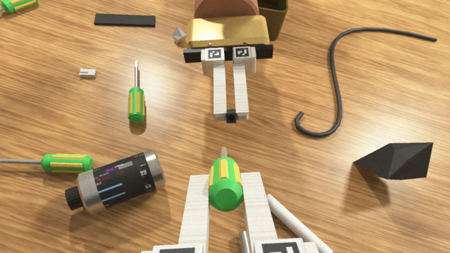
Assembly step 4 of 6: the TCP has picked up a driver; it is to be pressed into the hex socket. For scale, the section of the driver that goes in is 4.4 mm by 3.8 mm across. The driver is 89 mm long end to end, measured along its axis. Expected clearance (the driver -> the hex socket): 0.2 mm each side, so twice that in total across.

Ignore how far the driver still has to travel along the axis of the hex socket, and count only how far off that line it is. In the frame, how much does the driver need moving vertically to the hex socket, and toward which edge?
23.9 mm, toward the top edge

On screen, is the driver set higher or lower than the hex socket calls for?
lower

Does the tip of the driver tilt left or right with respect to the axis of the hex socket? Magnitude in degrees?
left, 3°

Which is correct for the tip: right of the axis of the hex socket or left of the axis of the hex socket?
left

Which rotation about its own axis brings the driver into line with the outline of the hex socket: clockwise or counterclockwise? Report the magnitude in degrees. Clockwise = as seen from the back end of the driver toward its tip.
Hard to tell from this view: probably between 17° clockwise and 25° counterclockwise. I'd look again from closer, or from another side.
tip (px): [223, 148]
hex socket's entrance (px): [231, 118]
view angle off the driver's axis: 15°

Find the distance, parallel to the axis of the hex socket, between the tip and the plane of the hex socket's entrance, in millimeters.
Unclear when looking along the axis: roughly 0 to 15 mm. A side view would help.
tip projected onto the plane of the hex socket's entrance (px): [223, 148]
